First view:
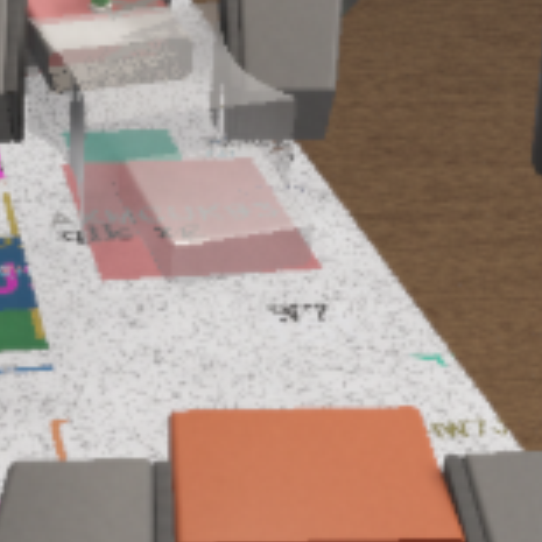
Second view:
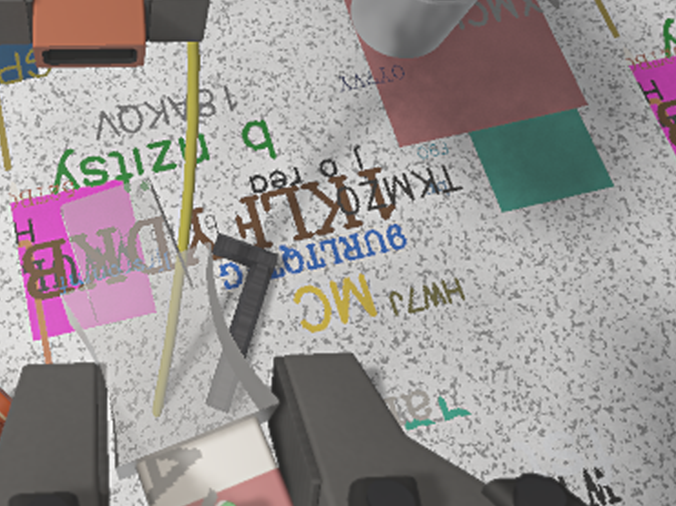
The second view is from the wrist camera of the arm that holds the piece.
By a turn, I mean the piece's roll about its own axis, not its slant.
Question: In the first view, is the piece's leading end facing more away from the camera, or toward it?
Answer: Toward
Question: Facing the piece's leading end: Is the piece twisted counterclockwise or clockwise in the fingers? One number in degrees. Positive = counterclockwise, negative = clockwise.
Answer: -3
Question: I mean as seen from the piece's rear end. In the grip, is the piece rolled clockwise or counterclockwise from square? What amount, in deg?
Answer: 3° counterclockwise
